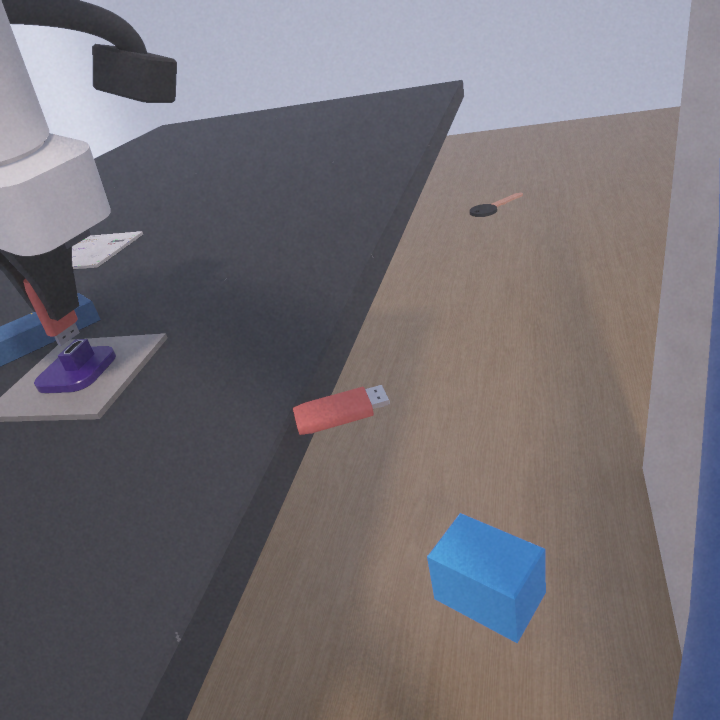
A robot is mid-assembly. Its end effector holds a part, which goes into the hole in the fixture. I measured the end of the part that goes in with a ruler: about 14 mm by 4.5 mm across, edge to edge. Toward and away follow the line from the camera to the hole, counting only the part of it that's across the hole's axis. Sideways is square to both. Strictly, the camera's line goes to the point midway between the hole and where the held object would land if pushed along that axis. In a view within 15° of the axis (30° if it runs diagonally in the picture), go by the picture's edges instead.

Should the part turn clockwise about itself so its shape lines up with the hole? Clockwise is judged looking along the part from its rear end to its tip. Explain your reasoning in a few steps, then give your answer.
Across its tip, its midline runs from [58, 345] to [77, 331]
Matched to the hole, that would run from [61, 346] to [74, 331]
So it's rolled about 19° clockwise
Answer: no
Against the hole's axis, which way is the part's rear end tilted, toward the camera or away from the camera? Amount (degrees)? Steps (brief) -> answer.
If it were straight, the part would be seen about 68° from end-on
It's seen about 56° from end-on
Its rear end leans 68 - 56 = 12° toward the camera, so its tip points away from the camera
Answer: 12° toward
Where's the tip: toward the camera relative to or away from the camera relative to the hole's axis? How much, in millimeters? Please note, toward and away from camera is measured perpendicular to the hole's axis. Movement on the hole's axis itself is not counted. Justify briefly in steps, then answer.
Tip at [68, 338], hole at [72, 347]
Gap along the axis ≈ 7.7 mm
Pushed straight in, it lands at [73, 349]
Its miss has a component of 2.2 px toward the camera
Scale that way ≈ 0.65 px/mm
Offset = 2.2 / 0.65 = 3.4 mm
Answer: 3.4 mm toward
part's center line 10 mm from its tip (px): [62, 325]
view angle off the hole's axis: 67°
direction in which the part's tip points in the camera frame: [0.02, 0.74, 0.67]
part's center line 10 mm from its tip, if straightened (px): [60, 324]
